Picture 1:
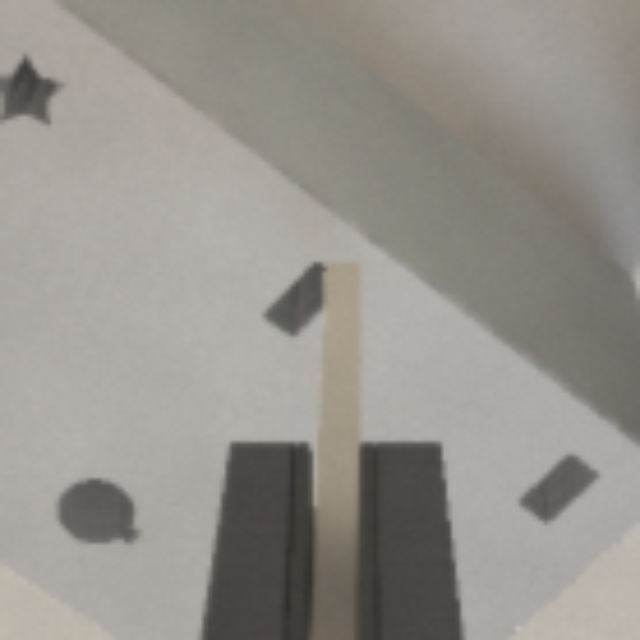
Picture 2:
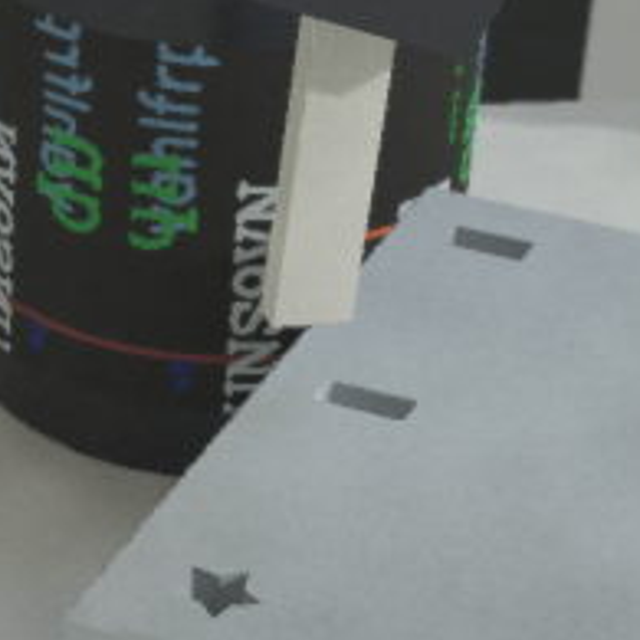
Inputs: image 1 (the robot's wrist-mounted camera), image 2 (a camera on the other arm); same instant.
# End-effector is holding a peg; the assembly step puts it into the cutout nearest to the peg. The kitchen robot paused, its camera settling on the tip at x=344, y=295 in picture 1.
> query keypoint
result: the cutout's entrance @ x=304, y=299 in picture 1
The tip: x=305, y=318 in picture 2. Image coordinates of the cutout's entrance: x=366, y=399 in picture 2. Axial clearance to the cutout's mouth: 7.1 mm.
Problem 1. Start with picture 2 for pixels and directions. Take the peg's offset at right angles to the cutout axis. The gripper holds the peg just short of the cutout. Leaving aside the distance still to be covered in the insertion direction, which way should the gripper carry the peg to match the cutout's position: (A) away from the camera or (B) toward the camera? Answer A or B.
B
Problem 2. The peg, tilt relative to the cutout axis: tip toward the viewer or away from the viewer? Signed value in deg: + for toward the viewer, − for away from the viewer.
1
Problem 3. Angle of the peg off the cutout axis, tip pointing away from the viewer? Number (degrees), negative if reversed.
-1
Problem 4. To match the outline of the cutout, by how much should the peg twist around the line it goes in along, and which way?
Clockwise, 41°.
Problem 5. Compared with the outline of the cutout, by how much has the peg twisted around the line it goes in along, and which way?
Anticlockwise, 41°.
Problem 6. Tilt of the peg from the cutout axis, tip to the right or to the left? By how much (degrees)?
left, 3°
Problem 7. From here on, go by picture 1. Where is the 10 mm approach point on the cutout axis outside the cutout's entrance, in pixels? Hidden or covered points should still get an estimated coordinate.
x=300, y=357
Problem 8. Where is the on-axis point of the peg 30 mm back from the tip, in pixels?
x=338, y=520
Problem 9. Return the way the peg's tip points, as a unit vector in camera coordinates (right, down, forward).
[0.00, -0.38, 0.93]
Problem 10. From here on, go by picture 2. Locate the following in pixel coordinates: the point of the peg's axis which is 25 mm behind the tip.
x=341, y=73
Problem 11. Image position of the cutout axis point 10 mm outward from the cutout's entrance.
x=375, y=306
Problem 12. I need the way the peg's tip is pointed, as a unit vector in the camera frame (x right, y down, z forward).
[-0.04, 0.87, 0.50]
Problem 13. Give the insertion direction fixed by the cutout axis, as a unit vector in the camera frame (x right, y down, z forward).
[0.02, 0.86, 0.51]
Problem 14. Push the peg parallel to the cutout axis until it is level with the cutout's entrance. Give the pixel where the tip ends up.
x=299, y=383
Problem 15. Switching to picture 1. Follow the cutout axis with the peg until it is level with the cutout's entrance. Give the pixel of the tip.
x=345, y=256
